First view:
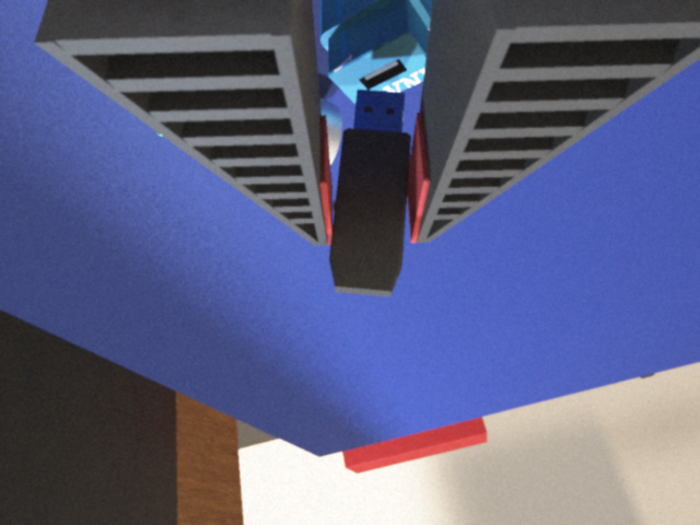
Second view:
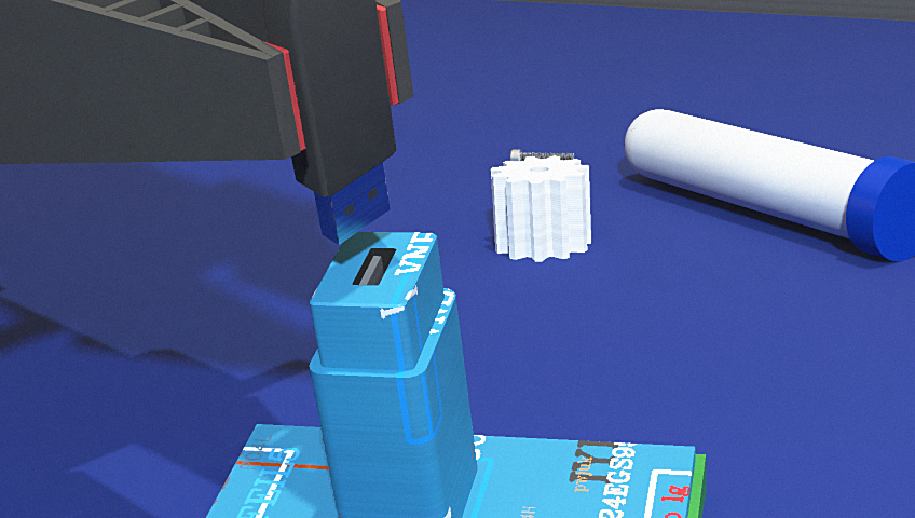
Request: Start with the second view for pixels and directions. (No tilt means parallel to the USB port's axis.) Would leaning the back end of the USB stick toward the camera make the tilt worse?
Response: Yes
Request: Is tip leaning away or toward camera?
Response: away
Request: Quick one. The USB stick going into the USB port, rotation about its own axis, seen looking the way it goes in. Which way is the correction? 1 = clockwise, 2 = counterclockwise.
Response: 2
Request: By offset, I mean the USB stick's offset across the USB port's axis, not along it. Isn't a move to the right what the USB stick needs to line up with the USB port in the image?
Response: Yes
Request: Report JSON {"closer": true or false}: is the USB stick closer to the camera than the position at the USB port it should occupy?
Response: {"closer": false}
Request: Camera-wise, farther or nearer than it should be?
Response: Farther
